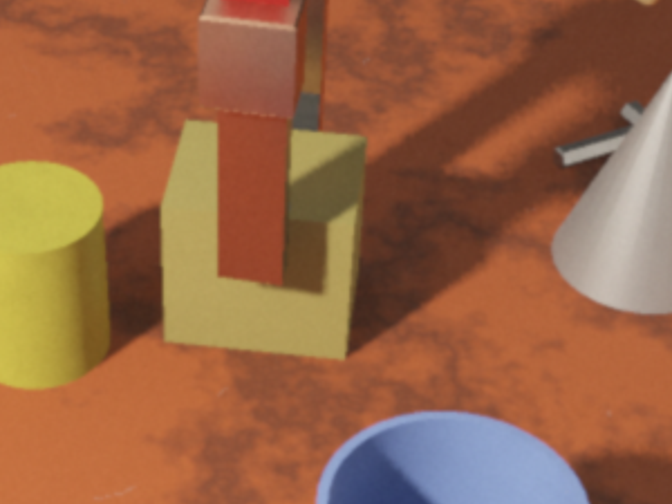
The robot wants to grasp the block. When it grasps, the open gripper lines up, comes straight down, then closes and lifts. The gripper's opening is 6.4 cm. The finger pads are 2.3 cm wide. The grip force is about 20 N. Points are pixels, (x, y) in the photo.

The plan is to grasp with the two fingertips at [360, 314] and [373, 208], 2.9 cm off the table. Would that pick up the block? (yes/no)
yes
